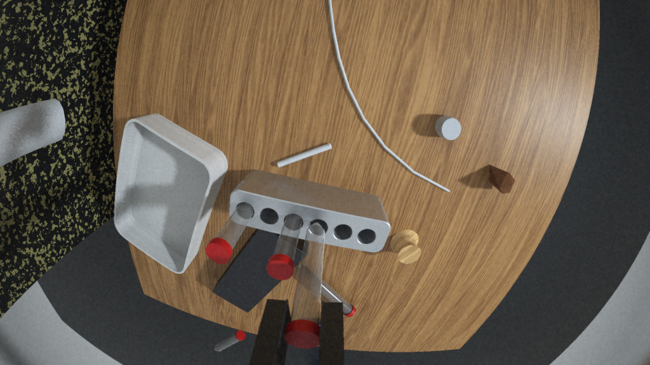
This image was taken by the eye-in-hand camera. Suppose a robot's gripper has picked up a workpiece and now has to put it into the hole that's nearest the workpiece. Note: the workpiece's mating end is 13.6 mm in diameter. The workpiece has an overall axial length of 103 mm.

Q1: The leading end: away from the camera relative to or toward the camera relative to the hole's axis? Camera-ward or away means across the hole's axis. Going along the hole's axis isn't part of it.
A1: toward
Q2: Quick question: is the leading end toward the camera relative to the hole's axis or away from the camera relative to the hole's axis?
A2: toward
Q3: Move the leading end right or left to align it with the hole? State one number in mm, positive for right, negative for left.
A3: +1.5
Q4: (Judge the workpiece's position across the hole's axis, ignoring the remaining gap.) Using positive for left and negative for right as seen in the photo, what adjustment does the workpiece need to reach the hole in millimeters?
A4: -1.5 mm
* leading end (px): (316,224)
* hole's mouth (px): (318,227)
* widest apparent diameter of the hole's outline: 19 px
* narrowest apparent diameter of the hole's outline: 16 px
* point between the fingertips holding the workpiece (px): (305,312)
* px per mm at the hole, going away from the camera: 1.1
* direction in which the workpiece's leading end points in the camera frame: [0.03, -0.35, 0.94]
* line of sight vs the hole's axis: 33°
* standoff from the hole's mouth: 1.8 mm
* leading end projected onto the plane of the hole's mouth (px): (316,222)
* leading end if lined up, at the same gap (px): (318,228)
